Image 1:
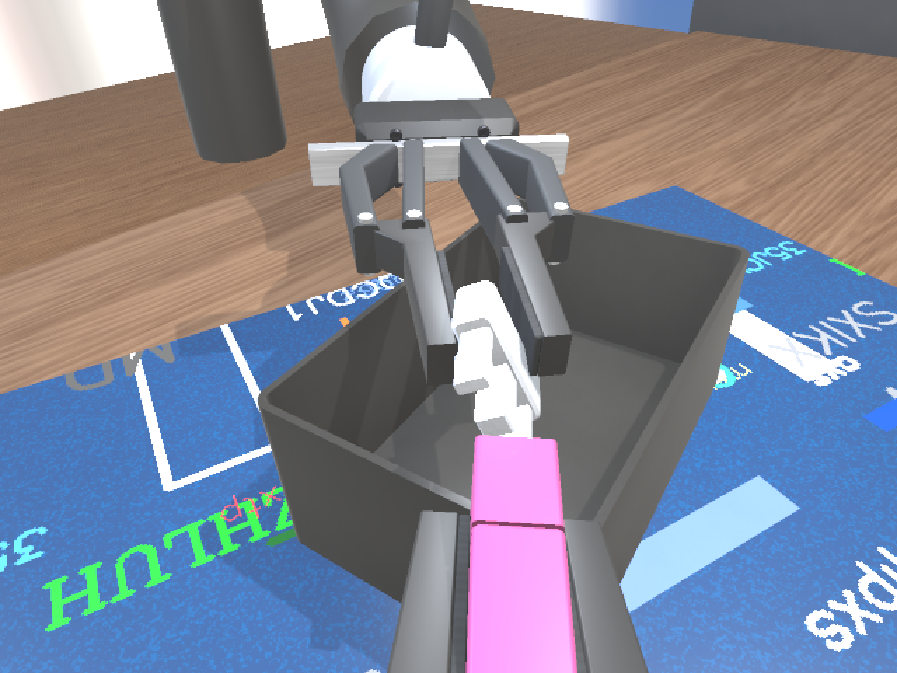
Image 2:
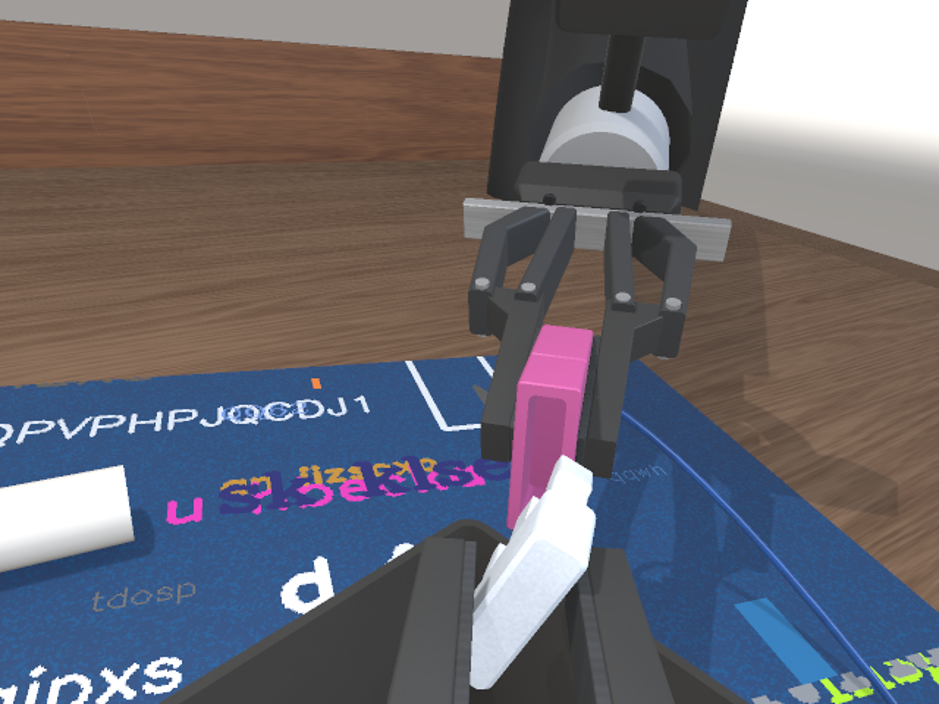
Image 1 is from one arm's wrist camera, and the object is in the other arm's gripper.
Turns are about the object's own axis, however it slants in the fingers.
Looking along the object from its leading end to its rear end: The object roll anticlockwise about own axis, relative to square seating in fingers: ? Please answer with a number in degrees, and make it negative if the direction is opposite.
25
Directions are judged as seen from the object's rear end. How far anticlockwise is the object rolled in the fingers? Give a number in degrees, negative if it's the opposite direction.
-25
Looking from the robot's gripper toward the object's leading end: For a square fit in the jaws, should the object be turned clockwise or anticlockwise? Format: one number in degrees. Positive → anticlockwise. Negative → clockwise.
25
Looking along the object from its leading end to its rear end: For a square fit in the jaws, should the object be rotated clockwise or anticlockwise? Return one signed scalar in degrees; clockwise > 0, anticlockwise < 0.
25
